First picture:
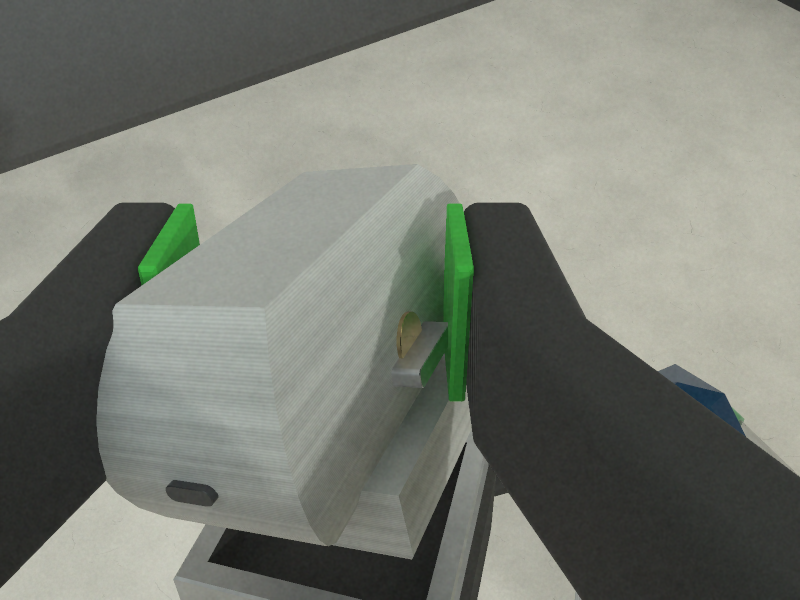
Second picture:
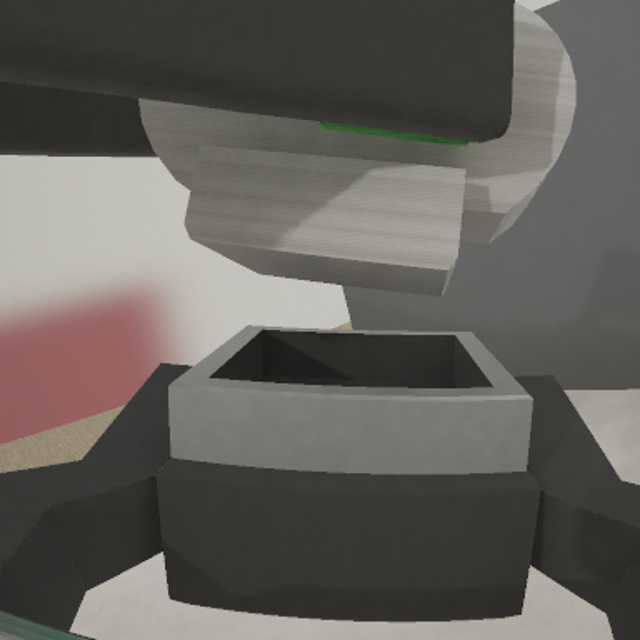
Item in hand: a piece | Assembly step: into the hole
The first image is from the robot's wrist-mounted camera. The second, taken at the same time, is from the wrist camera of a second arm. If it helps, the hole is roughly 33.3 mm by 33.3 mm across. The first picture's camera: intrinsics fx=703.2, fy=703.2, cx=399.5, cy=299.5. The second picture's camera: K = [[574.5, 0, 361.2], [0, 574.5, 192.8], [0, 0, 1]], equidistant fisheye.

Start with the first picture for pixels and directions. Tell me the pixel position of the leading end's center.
(355, 465)

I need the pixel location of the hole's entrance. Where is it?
(347, 497)

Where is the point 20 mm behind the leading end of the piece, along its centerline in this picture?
(324, 352)

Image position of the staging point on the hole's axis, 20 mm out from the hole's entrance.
(339, 408)

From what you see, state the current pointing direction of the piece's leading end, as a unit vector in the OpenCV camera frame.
[0.18, 0.88, 0.44]

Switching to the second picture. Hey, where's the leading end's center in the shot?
(334, 273)

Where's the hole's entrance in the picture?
(354, 354)

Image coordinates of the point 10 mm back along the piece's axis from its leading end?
(344, 202)

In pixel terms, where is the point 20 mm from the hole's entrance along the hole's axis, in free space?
(358, 214)

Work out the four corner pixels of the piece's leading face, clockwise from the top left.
(189, 238), (448, 270), (441, 296), (259, 274)

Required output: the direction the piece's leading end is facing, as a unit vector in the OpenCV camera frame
[-0.13, 0.96, -0.26]

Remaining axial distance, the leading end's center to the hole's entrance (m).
0.0119 m

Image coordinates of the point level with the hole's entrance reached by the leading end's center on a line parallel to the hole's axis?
(332, 358)

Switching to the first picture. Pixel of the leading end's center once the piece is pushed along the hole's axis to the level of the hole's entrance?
(359, 515)

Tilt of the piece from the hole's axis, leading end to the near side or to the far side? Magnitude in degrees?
10 deg to the near side

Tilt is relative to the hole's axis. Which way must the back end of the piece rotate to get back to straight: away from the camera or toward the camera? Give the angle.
Toward the camera, 10°

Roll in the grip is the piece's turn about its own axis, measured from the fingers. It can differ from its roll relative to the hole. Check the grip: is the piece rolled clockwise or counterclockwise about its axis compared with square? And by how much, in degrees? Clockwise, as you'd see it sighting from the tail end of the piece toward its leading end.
22 deg clockwise

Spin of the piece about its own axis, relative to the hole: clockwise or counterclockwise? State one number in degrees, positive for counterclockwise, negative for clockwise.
-6

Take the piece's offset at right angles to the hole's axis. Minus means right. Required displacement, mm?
1.6 mm

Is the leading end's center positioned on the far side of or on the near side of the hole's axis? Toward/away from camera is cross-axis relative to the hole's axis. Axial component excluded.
Near side

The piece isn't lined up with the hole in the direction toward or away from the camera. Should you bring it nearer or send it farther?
Farther

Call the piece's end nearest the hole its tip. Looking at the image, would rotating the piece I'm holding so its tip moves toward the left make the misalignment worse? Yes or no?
No

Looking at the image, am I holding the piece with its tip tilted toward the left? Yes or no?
No
